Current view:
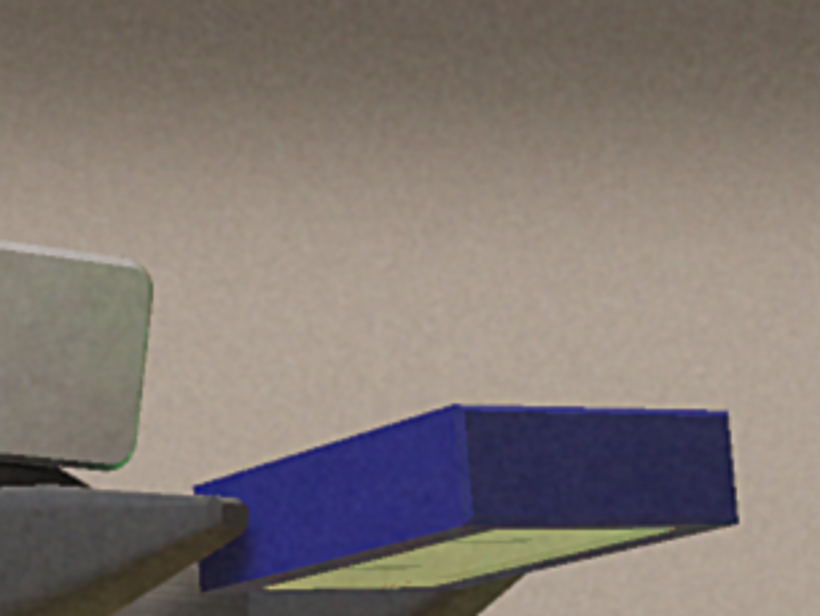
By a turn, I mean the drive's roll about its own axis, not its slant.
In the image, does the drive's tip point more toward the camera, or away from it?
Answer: Toward
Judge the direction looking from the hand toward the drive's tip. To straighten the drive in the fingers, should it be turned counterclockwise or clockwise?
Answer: Counterclockwise
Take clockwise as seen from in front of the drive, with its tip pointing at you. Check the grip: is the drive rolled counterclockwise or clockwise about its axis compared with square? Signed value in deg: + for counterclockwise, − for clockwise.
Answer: 5
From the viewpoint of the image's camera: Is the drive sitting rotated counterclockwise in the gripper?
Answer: Yes
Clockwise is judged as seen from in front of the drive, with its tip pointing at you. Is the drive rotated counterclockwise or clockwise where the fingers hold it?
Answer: Counterclockwise
